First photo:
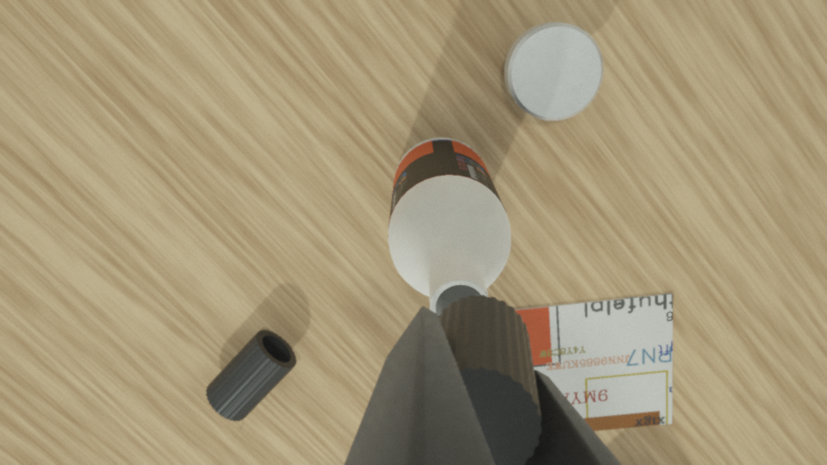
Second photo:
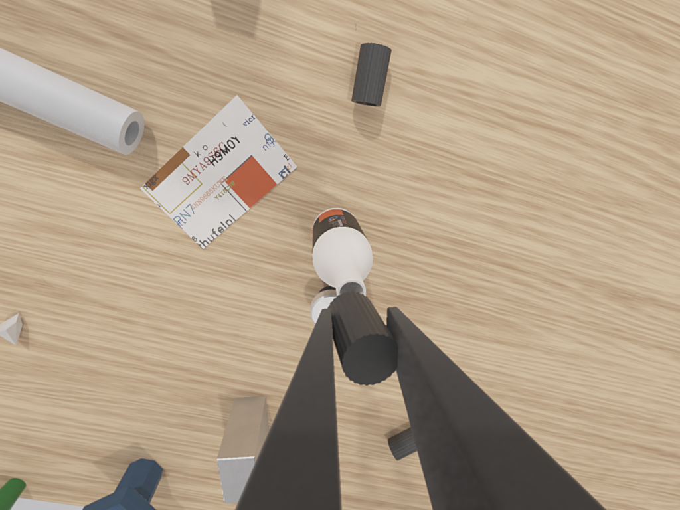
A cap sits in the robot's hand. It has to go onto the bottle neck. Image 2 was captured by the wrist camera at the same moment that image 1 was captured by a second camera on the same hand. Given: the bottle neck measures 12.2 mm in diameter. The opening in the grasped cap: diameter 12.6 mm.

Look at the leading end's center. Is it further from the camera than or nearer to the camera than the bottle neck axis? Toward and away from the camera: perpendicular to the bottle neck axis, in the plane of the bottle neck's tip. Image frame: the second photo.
Further
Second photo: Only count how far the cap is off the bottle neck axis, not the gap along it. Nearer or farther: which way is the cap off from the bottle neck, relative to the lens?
Farther
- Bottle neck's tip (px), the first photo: (460, 307)
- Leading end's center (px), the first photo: (479, 341)
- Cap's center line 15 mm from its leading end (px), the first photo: (478, 379)
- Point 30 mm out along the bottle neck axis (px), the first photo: (472, 386)
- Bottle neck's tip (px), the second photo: (351, 292)
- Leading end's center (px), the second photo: (349, 313)
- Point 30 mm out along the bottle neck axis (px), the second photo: (361, 332)
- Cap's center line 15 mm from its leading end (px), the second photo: (359, 334)
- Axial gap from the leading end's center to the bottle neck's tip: 15 mm
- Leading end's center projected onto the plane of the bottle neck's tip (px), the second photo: (346, 295)
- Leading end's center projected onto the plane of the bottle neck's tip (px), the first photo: (472, 307)
